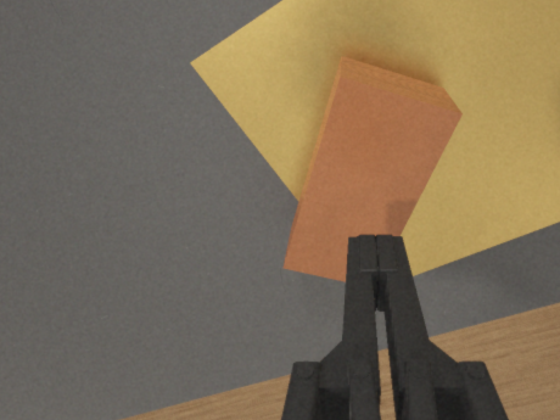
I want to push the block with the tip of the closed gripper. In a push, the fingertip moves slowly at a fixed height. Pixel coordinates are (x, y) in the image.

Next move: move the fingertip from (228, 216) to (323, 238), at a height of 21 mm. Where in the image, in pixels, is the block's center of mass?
(359, 182)

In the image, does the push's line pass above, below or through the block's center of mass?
Below it

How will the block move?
It slides, and turns counterclockwise by about 20° (seen from above).
